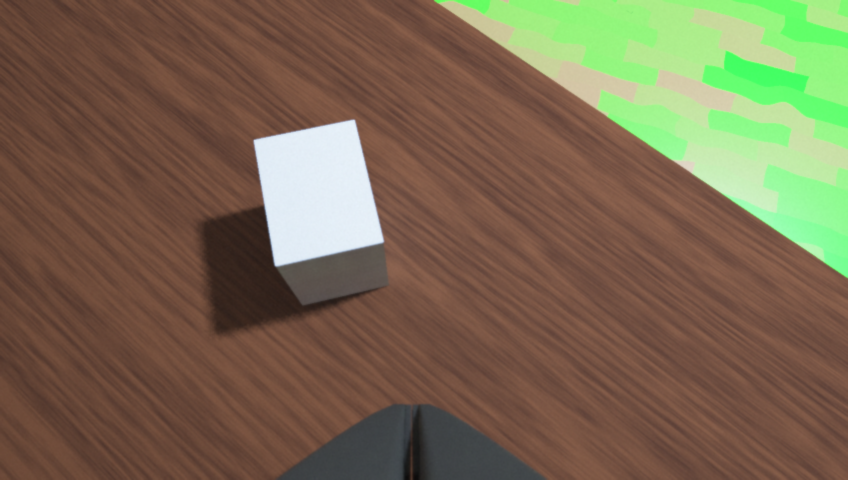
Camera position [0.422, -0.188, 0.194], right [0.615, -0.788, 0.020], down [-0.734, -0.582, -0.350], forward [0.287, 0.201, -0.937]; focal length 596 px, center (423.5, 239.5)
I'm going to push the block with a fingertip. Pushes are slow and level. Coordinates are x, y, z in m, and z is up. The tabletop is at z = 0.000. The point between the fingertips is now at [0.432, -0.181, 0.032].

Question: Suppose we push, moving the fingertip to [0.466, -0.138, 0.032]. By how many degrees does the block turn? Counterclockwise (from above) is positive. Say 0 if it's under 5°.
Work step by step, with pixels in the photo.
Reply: The push goes from [411, 412] to [370, 224].
In the photo, it goes mostly up.
The center of mass is at [326, 218]. Projected to the push's height, it's at [322, 204].
The push's line passes right of the center of mass.
Pushing up, right of the center of mass, turns it counterclockwise.
Answer: 14

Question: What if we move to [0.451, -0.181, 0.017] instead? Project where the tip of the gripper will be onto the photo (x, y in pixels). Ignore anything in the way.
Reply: [451, 364]

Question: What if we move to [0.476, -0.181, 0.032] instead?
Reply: [509, 283]

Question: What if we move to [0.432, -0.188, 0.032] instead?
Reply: [433, 429]

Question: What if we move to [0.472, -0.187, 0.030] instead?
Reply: [516, 310]
